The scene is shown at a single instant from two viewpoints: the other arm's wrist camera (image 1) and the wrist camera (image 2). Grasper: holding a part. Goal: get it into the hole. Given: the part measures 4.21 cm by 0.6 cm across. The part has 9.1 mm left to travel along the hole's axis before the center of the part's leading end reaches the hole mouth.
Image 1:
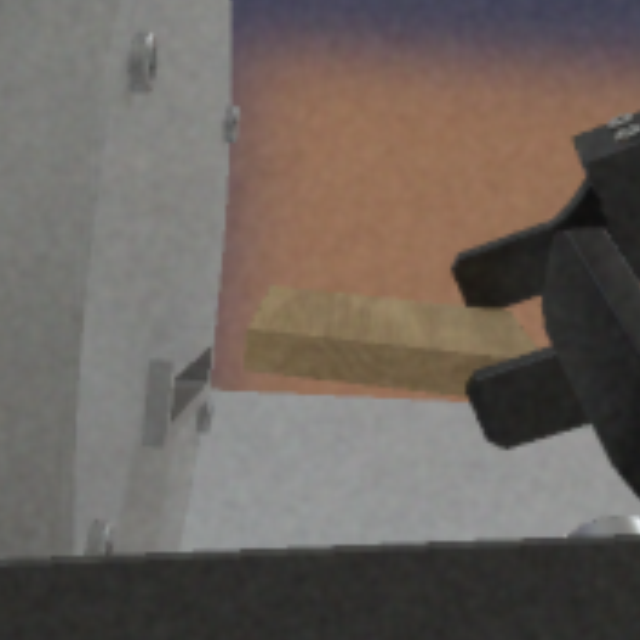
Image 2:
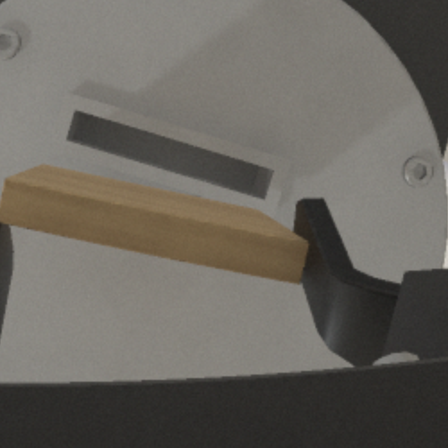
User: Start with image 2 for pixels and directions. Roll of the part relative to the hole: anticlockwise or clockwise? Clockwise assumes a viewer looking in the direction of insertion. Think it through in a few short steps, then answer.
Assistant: Across its leading end, its midline runs from [39, 179] to [254, 224]
Matched to the hole, that would run from [42, 170] to [252, 233]
So it's rolled about 5° anticlockwise
So: anticlockwise
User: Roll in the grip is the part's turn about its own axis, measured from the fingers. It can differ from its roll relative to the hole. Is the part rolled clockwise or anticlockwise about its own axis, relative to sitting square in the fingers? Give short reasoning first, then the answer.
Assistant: Across its leading end, its midline runs from [39, 179] to [254, 224]
Square in the fingers, that would run from [37, 205] to [257, 198]
So it's rolled about 14° clockwise
So: clockwise
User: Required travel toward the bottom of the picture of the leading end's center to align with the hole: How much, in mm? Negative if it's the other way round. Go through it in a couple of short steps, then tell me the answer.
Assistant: Leading end at [147, 202], hole at [170, 155]
Gap along the axis ≈ 9.1 mm
Pushed straight in, it lands at [146, 197]
Its miss has a component of 42.3 px toward the bottom of the picture
Scale that way ≈ 4.92 px/mm
Offset = 42.3 / 4.92 = 8.6 mm
So: -8.6
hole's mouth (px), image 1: [193, 380]
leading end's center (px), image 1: [258, 323]
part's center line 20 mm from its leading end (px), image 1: [386, 337]
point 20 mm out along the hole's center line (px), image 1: [321, 395]
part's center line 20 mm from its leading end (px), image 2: [150, 214]
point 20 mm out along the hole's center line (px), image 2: [177, 159]
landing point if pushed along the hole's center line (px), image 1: [200, 317]
